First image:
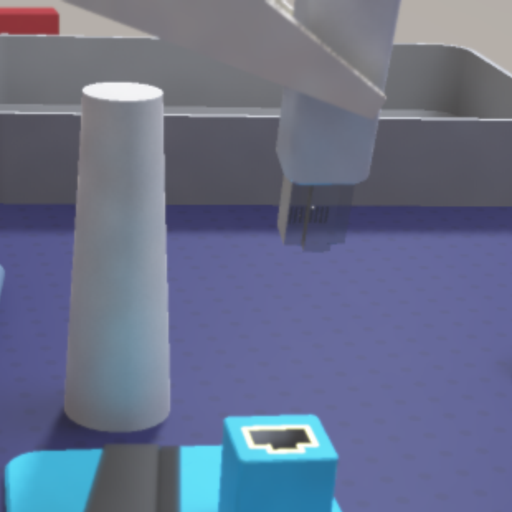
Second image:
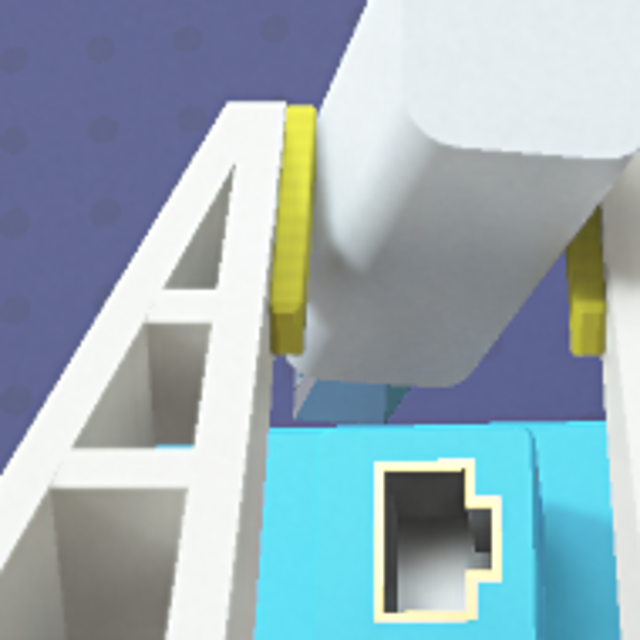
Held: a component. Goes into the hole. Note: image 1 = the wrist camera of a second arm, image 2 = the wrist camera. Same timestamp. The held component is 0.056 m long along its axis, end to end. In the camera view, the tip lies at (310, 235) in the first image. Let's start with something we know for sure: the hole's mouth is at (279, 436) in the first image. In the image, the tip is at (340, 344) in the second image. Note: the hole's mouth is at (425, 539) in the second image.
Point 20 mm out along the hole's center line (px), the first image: (287, 345)
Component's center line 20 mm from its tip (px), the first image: (325, 140)
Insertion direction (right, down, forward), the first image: [-0.04, 0.87, 0.49]
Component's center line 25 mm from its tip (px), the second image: (409, 224)
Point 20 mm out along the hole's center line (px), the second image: (406, 472)
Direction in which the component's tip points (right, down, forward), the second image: [-0.21, 0.49, 0.85]
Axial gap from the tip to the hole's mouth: 40.9 mm
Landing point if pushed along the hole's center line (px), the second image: (387, 502)
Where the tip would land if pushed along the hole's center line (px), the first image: (292, 428)

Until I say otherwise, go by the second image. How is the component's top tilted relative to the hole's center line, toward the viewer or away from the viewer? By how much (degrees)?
6° toward

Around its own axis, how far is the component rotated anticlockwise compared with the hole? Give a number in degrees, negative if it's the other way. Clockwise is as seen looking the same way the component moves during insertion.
0

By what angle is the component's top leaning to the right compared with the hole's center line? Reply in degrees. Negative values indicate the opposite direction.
15

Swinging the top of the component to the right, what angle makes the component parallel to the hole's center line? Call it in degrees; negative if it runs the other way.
-15

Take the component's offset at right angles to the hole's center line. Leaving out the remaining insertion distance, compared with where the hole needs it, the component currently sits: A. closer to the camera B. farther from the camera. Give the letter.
B

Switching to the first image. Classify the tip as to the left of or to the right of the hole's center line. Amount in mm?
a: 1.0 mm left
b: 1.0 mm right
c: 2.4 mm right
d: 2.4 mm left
c

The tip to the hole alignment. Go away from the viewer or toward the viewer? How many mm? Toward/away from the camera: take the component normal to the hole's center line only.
4.0 mm toward

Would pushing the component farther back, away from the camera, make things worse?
Yes
